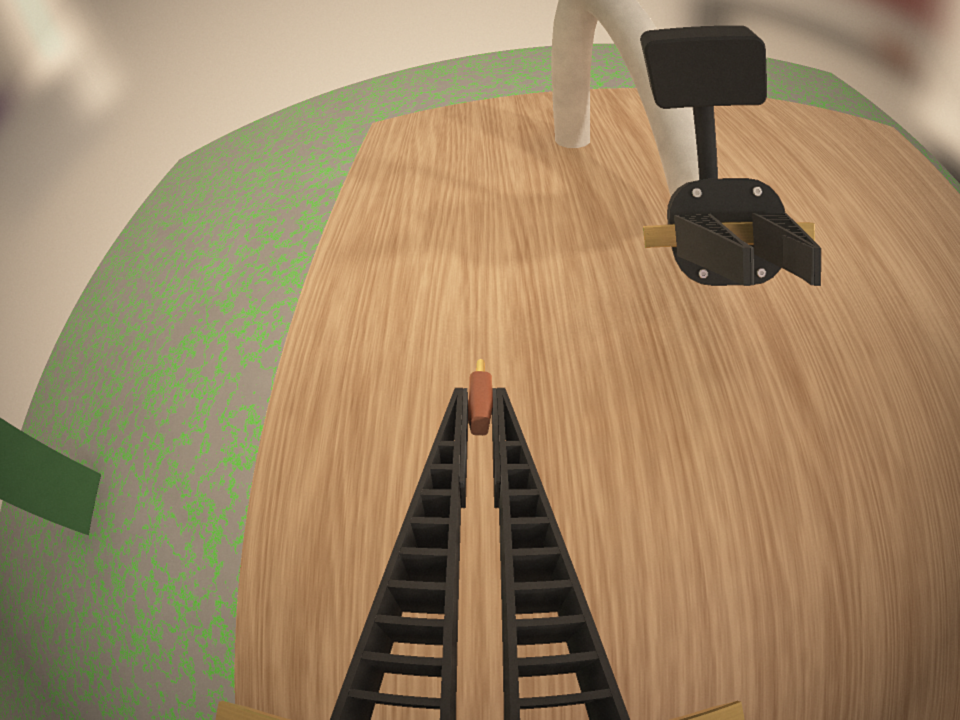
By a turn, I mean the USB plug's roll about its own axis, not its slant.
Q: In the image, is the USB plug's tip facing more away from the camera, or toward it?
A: away

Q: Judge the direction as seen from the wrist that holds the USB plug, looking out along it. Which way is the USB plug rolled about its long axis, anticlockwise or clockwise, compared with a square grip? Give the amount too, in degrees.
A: 5° clockwise
